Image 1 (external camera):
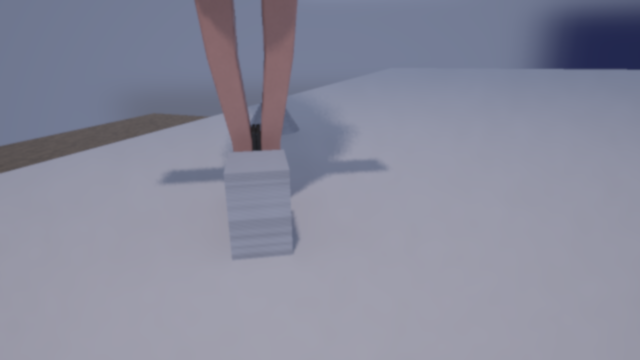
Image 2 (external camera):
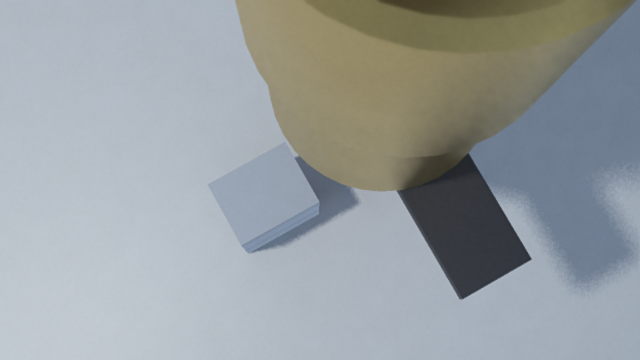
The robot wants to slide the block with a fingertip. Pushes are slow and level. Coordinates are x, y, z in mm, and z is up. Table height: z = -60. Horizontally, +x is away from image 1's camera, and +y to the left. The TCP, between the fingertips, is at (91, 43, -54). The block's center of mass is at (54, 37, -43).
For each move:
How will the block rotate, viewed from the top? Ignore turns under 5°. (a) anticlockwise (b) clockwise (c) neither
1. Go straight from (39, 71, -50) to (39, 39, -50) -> a
